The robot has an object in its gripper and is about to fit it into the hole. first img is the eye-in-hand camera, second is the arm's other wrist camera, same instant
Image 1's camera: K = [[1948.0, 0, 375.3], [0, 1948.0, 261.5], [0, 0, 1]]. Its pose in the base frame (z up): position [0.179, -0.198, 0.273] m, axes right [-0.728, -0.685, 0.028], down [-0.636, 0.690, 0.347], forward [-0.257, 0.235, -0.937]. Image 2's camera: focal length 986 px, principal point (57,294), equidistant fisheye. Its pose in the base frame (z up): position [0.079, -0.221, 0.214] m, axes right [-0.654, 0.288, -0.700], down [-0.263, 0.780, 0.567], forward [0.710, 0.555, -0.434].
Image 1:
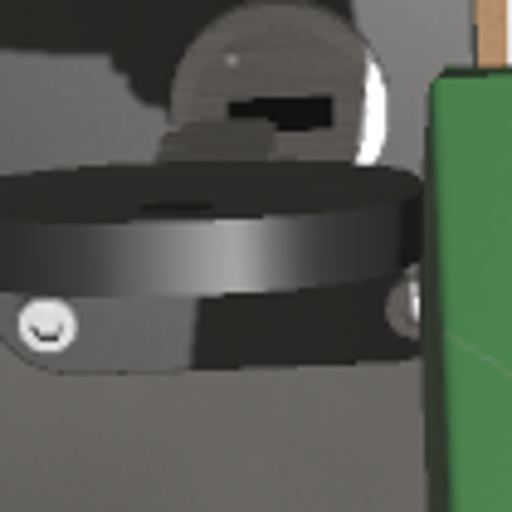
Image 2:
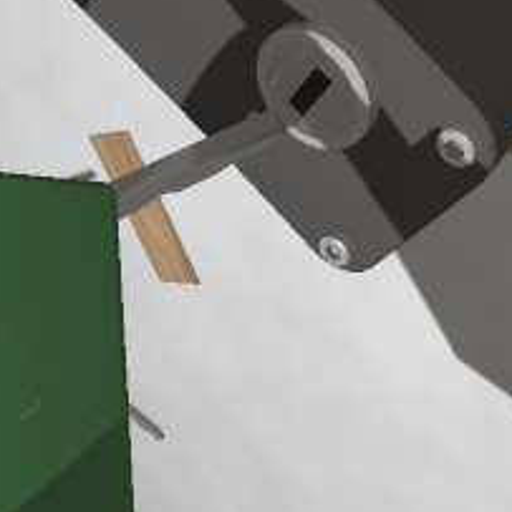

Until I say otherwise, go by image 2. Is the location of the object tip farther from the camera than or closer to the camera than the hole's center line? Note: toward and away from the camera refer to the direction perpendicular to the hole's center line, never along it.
farther

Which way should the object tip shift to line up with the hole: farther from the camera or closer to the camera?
closer

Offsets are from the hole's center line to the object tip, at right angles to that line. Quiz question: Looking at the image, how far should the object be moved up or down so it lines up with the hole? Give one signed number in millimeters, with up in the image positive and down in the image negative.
+0.8 mm

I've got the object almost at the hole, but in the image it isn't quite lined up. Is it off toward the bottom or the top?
bottom
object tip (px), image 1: (224,135)
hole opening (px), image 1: (280,114)
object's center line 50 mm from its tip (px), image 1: (182,231)
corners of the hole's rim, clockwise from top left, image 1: (225,99), (332,95), (334,129), (228,133)
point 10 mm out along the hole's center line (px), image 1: (277,151)
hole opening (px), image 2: (309,92)
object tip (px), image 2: (277,126)
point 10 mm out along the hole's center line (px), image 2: (265,128)
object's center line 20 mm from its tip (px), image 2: (161,180)
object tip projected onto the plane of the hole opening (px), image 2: (296,110)
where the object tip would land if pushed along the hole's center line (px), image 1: (226,119)

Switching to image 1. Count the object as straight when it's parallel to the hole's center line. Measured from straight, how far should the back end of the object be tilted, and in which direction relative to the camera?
11°, away from the camera
